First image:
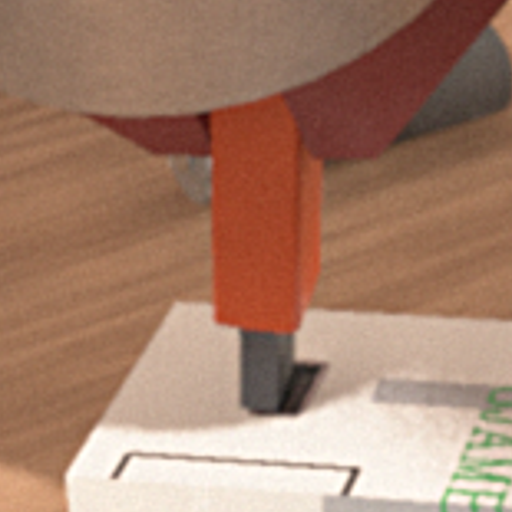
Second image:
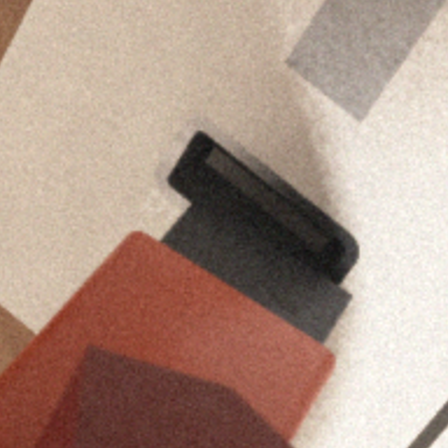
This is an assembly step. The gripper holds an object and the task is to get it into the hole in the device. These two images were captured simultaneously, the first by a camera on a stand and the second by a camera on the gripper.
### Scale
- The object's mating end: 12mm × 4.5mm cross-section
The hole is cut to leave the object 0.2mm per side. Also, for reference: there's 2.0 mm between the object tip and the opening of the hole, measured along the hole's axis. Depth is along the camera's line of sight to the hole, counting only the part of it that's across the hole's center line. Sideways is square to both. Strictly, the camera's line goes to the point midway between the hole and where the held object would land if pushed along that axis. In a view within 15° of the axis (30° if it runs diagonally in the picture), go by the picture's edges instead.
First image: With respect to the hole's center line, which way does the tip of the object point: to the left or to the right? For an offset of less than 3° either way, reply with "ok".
left
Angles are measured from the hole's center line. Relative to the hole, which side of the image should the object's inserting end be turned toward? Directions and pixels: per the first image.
Right
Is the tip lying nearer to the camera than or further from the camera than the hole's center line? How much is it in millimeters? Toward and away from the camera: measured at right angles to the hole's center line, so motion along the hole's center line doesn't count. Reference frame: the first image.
nearer, 2 mm
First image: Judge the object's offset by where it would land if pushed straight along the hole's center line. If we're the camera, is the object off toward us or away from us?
toward us
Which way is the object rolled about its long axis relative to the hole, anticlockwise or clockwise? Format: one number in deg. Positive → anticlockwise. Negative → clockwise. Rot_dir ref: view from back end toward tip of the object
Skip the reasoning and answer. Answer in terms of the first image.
4
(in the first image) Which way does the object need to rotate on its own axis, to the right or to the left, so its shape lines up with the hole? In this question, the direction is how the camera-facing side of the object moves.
left
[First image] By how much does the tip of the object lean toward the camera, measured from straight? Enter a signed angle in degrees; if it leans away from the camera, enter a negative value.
-8°
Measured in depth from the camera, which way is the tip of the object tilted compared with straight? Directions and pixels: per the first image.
Away from the camera
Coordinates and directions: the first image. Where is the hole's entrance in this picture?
[289, 388]
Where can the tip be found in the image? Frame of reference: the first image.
[268, 382]
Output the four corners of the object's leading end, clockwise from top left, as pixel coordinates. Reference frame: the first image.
[259, 351], [296, 355], [277, 414], [238, 409]
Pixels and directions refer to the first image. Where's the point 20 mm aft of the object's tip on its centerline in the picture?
[267, 239]
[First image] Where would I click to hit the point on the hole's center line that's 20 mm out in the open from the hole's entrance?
[277, 235]
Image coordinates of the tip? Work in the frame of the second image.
[260, 270]
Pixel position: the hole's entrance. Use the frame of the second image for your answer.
[255, 214]
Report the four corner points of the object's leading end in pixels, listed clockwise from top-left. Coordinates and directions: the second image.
[197, 194], [355, 294], [322, 345], [168, 247]
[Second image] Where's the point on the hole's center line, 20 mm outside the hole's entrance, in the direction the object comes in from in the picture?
[106, 346]
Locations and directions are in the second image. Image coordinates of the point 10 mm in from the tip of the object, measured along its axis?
[212, 335]
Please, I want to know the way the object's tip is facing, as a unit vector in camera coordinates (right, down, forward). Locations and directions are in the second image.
[0.35, -0.50, 0.79]
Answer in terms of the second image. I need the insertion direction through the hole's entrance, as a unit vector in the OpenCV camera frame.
[0.48, -0.49, 0.73]
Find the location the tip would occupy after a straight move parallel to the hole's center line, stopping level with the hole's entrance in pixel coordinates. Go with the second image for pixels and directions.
[273, 258]
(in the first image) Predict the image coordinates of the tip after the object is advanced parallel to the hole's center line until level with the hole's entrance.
[269, 397]
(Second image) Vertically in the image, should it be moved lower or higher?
Higher
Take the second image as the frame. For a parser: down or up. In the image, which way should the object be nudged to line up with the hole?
up
